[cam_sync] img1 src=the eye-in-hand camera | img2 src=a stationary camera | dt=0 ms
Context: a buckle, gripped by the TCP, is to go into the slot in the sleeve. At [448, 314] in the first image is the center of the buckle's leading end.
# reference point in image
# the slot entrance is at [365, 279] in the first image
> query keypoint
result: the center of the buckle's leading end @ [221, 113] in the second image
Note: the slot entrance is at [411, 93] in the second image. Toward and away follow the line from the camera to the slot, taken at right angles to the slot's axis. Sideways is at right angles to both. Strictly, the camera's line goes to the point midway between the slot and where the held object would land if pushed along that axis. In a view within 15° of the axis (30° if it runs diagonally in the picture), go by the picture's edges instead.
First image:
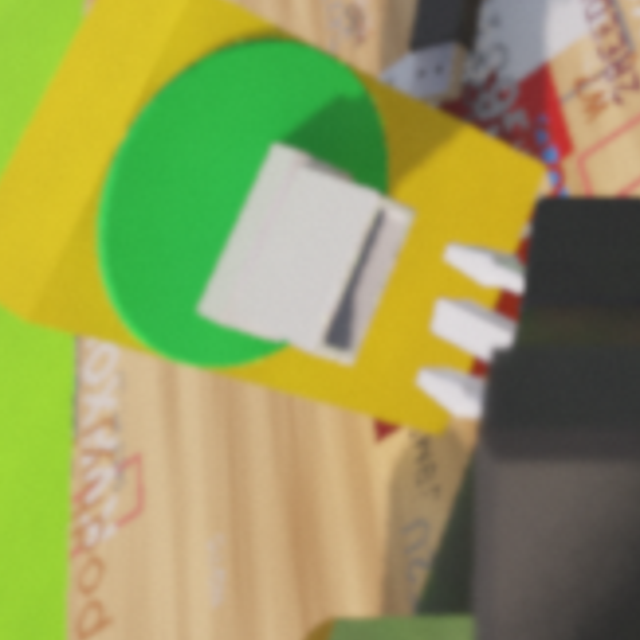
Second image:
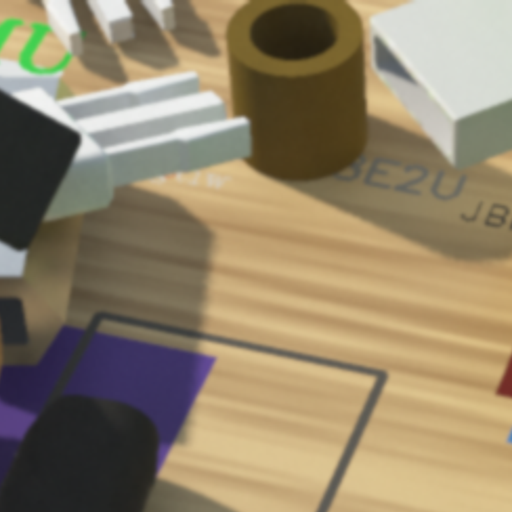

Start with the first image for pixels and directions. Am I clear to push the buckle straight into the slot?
Not yet. Tilt the buckle's tail end 2° toward the top of the picture and 7° to the far side, pivoting on its tip. Roll it 14° clockwise, as seen from its tail end. Move the buckle 9 mm to the far side. Then slide it straight in.
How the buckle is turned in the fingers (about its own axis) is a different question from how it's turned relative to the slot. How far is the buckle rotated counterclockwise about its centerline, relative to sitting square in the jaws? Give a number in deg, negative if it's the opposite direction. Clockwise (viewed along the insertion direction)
-15
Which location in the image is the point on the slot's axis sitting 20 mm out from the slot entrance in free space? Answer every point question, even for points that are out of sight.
[451, 315]
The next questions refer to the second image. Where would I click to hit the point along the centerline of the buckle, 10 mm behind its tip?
[150, 129]
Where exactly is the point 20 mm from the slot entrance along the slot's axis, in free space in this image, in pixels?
[278, 142]
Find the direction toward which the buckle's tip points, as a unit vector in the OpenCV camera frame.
[0.89, -0.25, 0.37]
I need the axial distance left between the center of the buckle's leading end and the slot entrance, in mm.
28
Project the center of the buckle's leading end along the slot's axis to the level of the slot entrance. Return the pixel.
[411, 44]
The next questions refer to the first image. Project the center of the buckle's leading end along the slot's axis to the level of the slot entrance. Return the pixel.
[325, 261]
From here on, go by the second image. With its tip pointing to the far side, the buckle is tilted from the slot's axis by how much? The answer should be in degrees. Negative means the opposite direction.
+3
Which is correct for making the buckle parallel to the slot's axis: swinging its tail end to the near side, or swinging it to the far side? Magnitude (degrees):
3° to the far side
